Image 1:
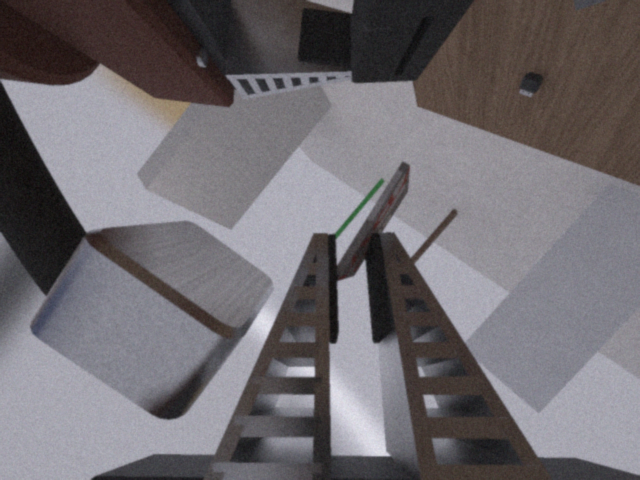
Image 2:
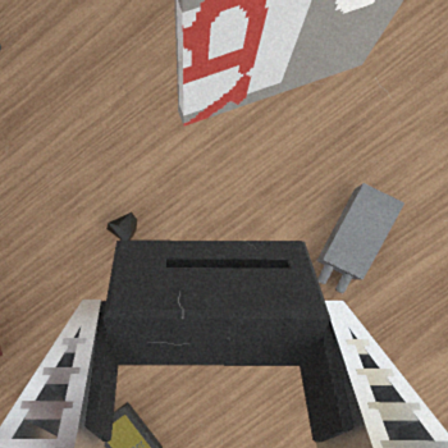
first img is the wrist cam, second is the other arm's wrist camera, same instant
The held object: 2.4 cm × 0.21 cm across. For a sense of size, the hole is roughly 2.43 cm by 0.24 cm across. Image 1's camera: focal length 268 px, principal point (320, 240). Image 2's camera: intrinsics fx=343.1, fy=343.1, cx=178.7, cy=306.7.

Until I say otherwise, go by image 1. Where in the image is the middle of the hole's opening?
(410, 51)
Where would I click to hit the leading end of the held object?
(405, 178)
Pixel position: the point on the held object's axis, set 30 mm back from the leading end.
(347, 270)
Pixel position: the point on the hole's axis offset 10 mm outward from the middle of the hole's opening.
(410, 93)
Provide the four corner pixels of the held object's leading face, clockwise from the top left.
(402, 161), (410, 165), (408, 191), (402, 188)
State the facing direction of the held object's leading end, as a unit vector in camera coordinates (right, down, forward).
[0.52, -0.85, -0.09]
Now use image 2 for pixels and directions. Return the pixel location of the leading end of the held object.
(269, 89)
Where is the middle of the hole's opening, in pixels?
(227, 262)
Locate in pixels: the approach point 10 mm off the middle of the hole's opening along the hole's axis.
(233, 221)
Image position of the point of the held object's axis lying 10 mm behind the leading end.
(294, 16)
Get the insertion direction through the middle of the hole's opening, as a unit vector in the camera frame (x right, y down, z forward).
[0.00, 0.62, 0.78]
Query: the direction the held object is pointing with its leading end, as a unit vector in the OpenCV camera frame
[0.02, 0.09, 1.00]
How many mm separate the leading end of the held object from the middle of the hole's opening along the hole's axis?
31.0 mm
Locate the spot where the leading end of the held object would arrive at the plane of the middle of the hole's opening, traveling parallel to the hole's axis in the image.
(236, 264)
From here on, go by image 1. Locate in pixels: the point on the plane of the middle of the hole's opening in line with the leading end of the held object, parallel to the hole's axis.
(406, 55)
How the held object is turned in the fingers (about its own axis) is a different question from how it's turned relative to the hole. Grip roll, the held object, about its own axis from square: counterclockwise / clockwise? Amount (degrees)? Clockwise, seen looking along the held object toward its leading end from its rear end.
counterclockwise, 18 degrees
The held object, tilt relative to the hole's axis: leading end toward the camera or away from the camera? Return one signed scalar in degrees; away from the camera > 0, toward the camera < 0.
12
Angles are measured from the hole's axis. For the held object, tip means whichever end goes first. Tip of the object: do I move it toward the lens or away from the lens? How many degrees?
Toward the lens, 12°
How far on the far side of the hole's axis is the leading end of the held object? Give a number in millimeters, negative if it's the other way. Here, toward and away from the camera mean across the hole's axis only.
1.6
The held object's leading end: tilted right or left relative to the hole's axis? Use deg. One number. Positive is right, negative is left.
31
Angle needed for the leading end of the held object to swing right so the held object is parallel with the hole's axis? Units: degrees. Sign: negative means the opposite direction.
-31
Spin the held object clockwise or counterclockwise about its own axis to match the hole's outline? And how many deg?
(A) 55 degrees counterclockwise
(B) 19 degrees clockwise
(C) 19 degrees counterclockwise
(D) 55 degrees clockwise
B
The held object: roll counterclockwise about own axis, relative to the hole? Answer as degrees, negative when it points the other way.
19
